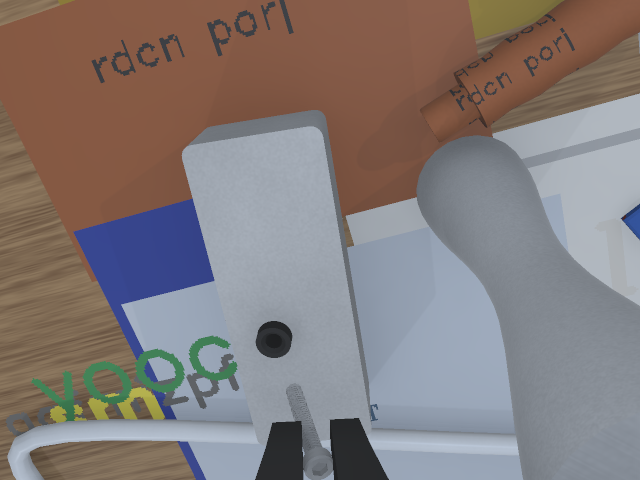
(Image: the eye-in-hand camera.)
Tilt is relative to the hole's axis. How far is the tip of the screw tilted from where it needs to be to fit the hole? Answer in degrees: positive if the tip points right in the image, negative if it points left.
-15°
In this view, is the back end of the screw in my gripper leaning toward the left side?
No
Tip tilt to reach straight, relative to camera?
5° toward the camera.
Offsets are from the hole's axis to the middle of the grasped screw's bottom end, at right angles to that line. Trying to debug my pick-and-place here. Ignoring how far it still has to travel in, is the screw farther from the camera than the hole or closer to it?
Farther
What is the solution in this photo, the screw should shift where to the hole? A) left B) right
A
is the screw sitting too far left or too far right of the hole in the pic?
too far right
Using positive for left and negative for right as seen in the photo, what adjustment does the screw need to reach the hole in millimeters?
+6.8 mm
